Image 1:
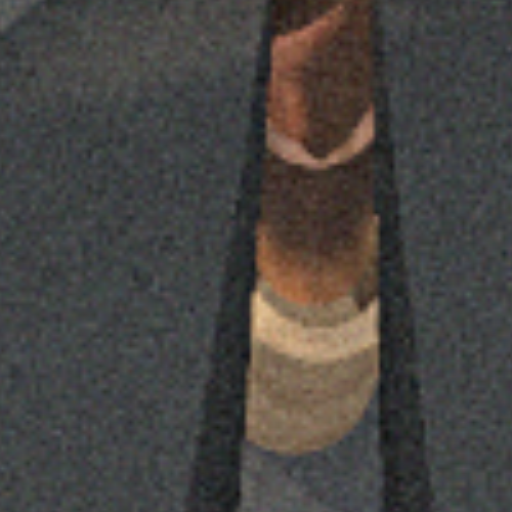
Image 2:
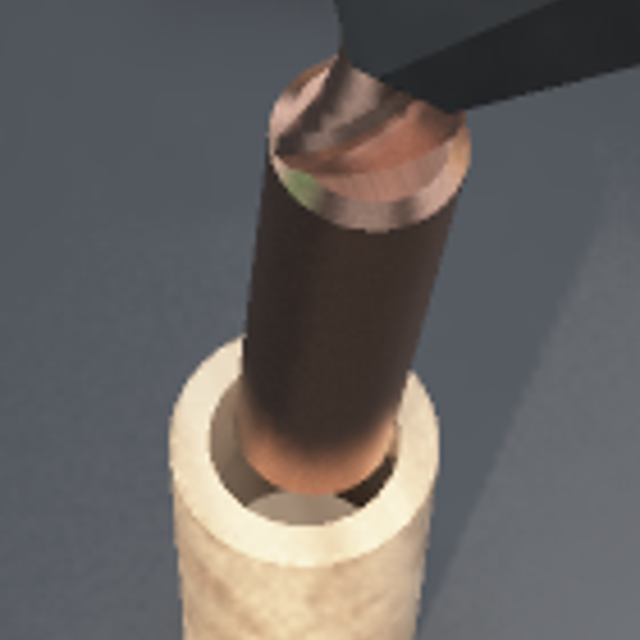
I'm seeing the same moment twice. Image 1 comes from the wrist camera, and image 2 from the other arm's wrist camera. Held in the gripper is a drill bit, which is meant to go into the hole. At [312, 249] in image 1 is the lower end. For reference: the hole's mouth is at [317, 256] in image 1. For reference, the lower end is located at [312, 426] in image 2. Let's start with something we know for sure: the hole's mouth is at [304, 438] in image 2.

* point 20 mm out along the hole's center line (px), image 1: [338, 172]
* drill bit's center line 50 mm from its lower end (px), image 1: [316, 23]
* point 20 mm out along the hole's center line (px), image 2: [308, 284]
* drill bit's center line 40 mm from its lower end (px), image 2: [376, 108]
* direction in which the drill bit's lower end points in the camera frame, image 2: [-0.11, 0.45, 0.89]
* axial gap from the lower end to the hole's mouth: 2.9 mm
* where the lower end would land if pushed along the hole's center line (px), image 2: [312, 446]
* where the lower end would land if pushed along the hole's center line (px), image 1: [310, 260]
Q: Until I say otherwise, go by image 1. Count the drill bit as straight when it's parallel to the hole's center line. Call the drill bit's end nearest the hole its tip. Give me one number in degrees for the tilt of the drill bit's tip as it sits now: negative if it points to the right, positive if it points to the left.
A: -4°
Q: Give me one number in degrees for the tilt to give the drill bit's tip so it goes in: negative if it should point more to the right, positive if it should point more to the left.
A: +4°
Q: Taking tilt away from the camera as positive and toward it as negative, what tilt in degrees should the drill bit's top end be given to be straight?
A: +4°
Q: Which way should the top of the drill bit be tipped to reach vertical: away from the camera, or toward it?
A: away
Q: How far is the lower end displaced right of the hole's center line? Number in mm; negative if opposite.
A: -0.6
